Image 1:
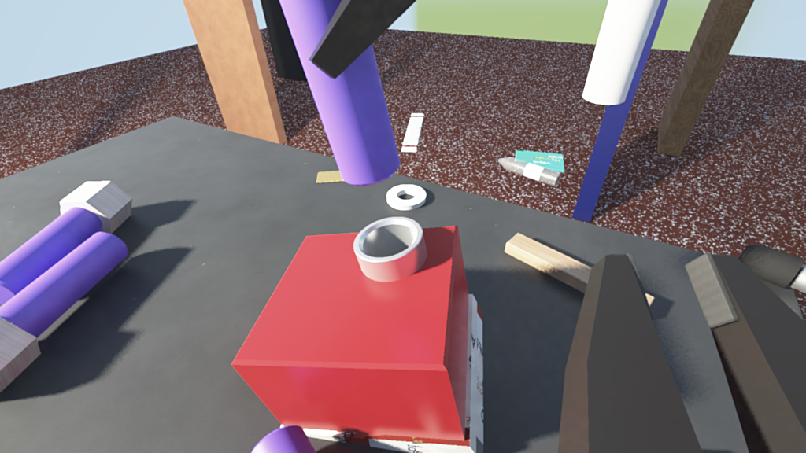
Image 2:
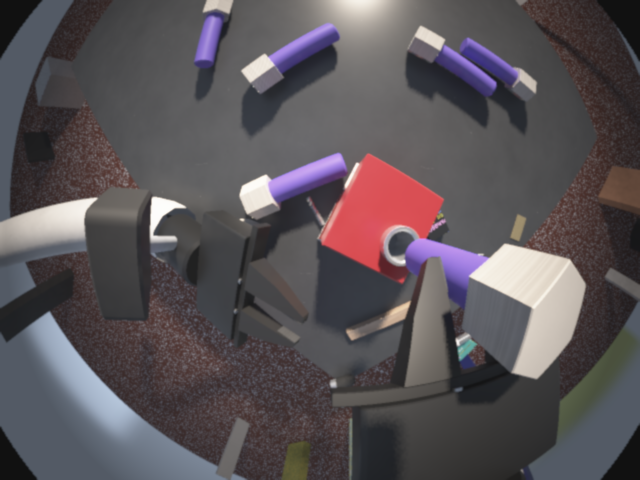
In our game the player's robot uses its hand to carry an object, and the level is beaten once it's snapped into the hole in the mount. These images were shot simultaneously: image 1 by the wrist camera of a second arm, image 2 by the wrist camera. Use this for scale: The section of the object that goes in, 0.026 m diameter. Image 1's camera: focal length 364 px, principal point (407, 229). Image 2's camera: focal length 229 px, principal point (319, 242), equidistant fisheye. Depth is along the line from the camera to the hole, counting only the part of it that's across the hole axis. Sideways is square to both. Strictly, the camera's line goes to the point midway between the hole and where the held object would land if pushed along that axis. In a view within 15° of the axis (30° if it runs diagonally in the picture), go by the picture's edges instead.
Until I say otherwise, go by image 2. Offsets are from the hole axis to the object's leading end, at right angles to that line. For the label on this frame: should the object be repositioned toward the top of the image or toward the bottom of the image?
Top

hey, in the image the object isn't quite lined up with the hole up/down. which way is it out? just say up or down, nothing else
down

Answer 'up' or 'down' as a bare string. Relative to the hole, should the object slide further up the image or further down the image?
up
